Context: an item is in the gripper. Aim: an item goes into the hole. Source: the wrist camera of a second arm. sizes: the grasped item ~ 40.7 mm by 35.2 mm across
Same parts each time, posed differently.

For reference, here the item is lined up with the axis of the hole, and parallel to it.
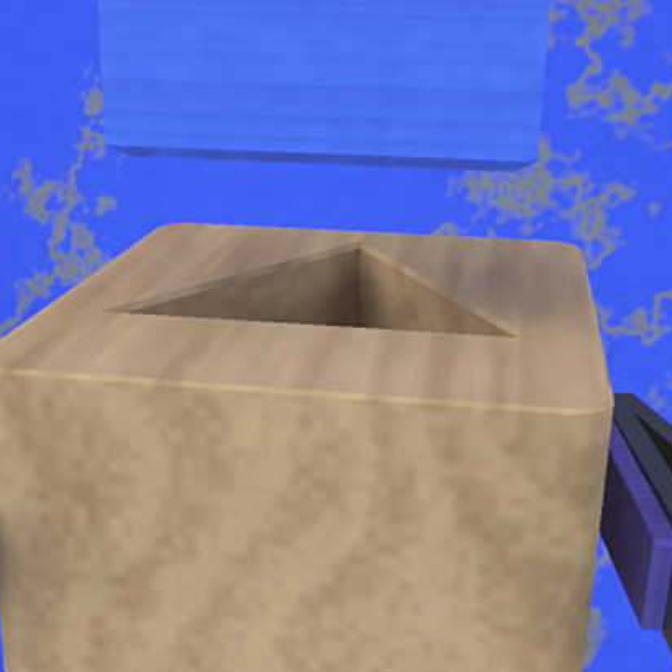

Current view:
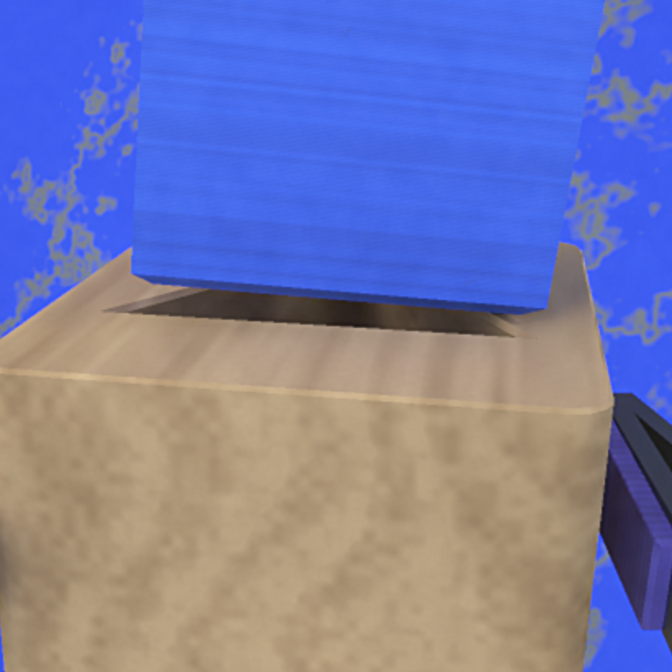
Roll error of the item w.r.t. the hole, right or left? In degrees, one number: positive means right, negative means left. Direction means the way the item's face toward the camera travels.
13
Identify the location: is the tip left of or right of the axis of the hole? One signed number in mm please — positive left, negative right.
0.0
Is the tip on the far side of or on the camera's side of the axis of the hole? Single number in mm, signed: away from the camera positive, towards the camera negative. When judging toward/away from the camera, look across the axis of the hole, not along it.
0.1
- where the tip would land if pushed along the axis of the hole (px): (331, 291)

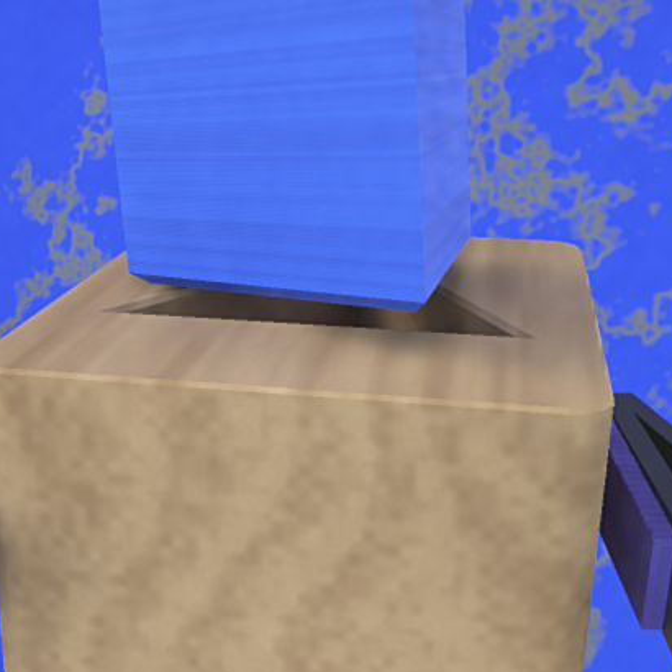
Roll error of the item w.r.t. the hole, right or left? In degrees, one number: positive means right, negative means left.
-33
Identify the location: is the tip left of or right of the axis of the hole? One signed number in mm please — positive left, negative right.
-0.9
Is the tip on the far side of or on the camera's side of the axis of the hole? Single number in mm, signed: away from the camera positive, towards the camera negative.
-2.6
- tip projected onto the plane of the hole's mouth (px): (339, 298)

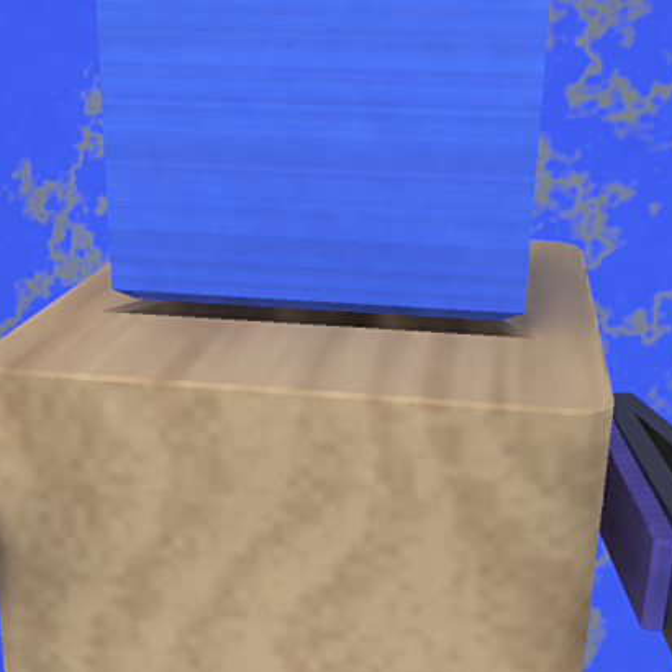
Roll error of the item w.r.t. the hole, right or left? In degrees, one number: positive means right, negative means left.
0
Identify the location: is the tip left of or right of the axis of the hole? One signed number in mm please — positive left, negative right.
0.1
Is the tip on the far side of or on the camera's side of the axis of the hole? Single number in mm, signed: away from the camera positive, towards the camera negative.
0.0
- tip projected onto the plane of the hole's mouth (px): (330, 291)

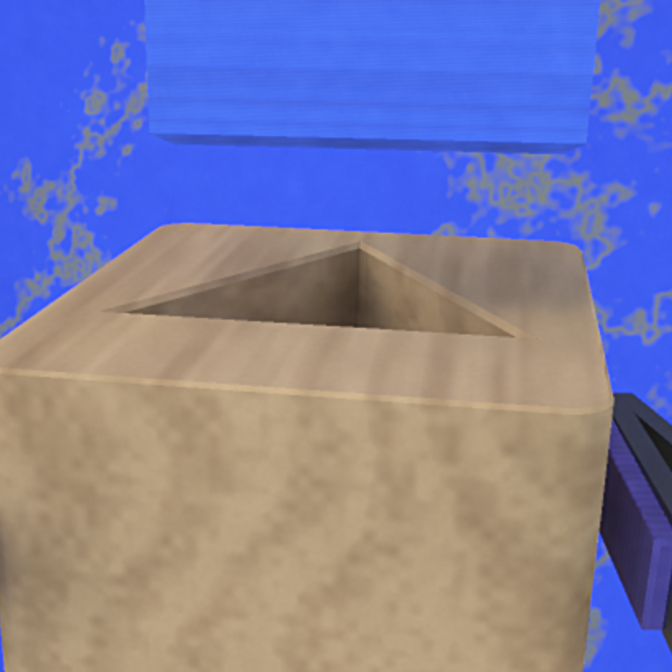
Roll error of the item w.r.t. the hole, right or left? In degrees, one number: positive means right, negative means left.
5
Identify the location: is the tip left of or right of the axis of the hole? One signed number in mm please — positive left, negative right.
-3.6
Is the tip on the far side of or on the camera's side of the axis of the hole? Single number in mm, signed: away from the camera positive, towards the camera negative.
1.1
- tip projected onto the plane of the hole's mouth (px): (364, 289)

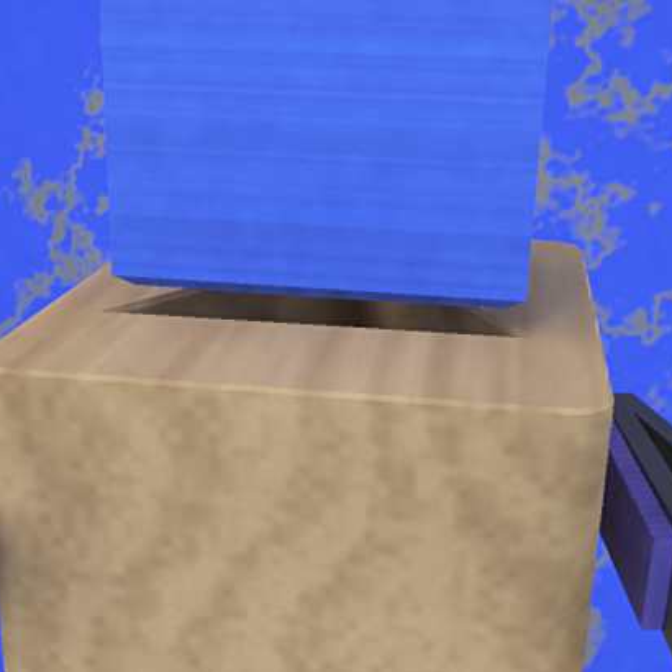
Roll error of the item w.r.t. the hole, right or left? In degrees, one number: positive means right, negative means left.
0
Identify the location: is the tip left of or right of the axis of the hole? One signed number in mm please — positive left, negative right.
0.0
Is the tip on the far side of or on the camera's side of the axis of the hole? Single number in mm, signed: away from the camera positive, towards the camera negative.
0.1
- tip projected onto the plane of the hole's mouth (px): (330, 291)

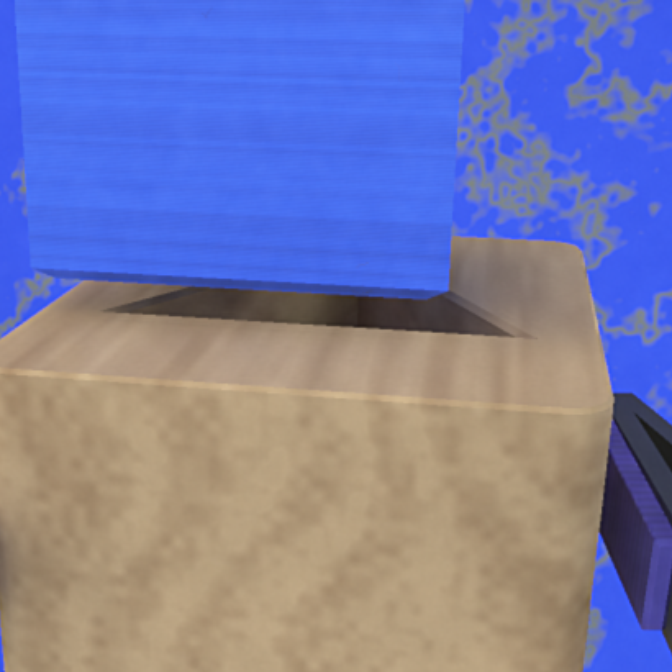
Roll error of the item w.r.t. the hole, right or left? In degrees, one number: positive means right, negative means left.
0
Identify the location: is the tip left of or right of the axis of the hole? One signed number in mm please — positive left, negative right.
7.6
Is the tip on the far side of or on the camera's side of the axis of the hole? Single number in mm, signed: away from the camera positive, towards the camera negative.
-1.6
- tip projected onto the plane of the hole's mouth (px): (259, 295)

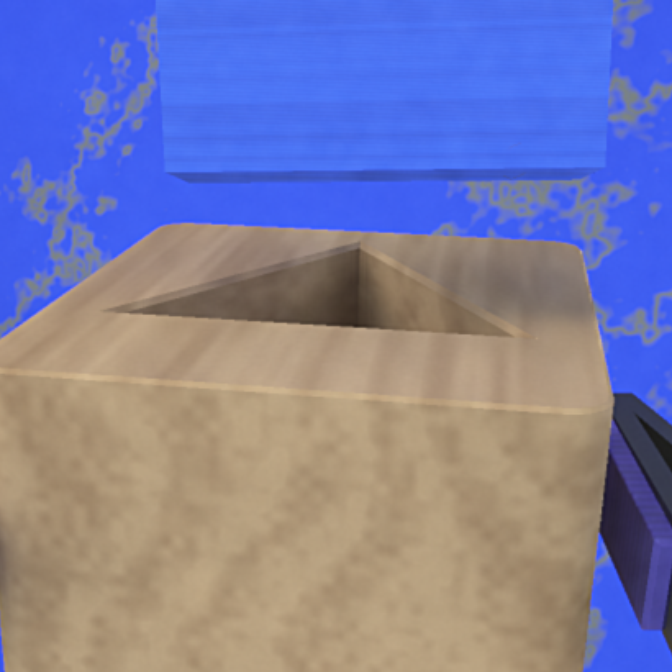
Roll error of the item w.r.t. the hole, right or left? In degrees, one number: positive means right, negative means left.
2
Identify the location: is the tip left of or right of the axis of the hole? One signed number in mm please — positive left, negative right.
-5.7
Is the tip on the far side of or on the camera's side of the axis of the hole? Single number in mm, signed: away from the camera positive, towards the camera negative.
-0.9
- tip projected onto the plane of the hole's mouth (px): (383, 295)
